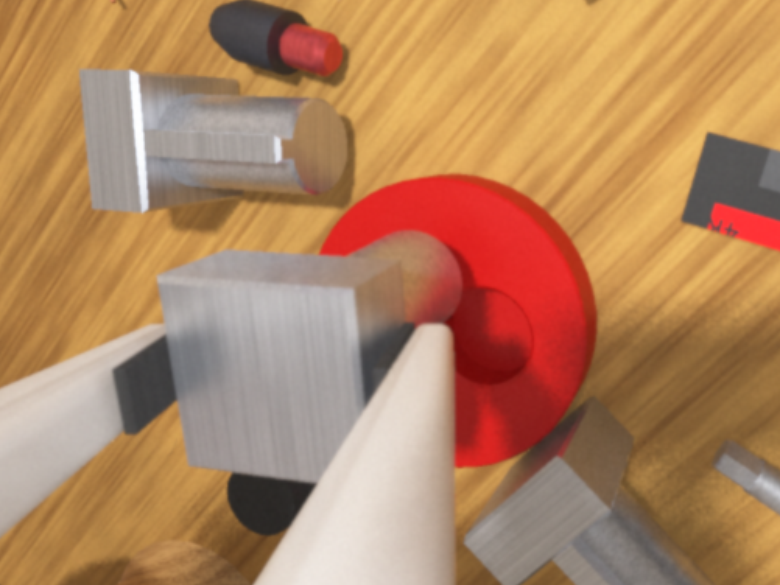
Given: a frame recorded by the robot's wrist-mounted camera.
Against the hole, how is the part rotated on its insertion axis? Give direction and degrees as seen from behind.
Anticlockwise 23°

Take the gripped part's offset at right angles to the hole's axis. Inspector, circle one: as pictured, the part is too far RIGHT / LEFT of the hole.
Left

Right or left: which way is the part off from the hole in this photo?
It's off to the left.

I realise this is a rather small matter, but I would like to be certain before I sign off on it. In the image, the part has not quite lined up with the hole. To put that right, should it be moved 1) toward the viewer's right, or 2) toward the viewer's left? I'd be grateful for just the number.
1

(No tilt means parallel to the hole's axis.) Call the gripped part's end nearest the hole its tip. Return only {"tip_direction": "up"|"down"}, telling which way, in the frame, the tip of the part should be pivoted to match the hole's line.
{"tip_direction": "down"}

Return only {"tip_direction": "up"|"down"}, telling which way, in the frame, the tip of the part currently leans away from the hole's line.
{"tip_direction": "up"}

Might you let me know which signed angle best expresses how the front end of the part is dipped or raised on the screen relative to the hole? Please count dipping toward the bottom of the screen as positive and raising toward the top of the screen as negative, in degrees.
-4°

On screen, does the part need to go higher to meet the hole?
No

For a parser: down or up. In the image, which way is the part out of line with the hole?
up

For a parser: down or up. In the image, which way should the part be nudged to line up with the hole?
down

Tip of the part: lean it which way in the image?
Right

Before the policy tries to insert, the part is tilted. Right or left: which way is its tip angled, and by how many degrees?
Left, 2 degrees
